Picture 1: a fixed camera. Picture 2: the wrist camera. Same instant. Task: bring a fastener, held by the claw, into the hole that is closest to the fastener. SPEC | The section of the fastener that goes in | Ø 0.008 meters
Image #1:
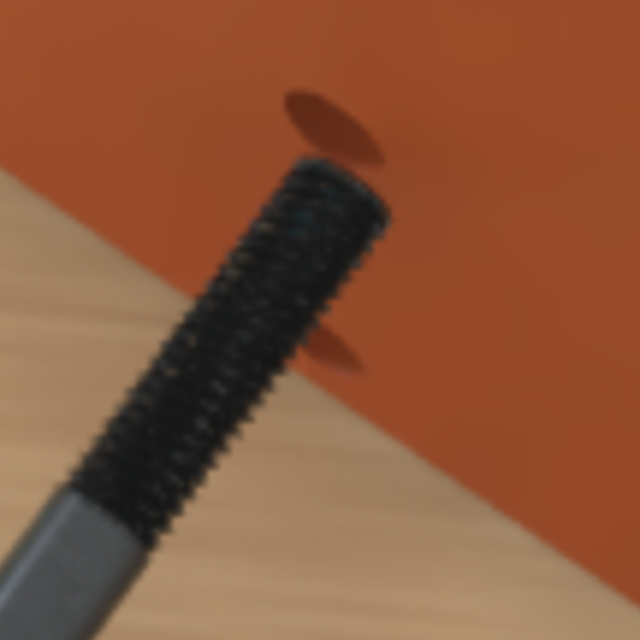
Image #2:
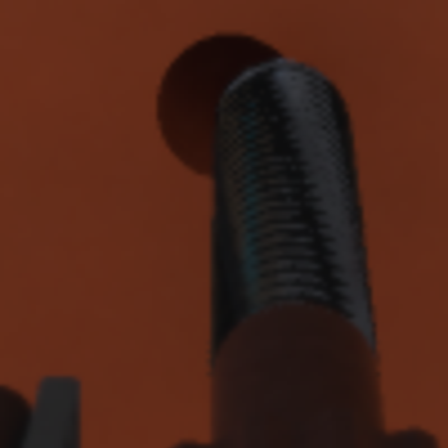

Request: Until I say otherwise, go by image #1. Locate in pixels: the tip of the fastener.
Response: (346, 188)

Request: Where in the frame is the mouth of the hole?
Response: (334, 133)

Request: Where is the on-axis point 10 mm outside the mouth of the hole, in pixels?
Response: (245, 241)

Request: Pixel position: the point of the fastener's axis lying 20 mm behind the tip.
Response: (173, 427)

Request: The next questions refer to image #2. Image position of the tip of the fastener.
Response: (282, 124)

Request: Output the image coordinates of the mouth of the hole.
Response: (229, 107)

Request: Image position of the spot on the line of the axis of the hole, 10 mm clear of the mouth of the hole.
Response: (223, 170)

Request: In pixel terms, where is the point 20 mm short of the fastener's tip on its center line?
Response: (291, 299)

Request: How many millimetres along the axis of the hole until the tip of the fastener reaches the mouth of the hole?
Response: 2.9 mm

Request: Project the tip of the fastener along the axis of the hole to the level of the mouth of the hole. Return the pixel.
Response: (282, 107)

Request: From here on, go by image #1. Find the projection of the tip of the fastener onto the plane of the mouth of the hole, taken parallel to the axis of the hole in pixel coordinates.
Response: (371, 158)

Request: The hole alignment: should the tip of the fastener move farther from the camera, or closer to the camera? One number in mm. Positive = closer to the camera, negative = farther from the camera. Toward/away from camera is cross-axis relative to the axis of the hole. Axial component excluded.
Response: -0.8

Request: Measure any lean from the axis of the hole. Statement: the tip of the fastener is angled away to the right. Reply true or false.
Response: false

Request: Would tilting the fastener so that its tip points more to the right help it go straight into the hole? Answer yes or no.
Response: yes

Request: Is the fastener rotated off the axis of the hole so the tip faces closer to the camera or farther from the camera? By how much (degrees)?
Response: 3.9° closer

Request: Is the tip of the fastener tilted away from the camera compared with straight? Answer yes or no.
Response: no

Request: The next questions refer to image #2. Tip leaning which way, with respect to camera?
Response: Toward the camera.

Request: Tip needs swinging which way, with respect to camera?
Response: Away from the camera.

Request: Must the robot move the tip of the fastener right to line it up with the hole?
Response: No

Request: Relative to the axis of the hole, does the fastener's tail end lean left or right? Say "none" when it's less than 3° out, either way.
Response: none

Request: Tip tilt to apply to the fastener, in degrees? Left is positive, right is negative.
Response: -2.3°
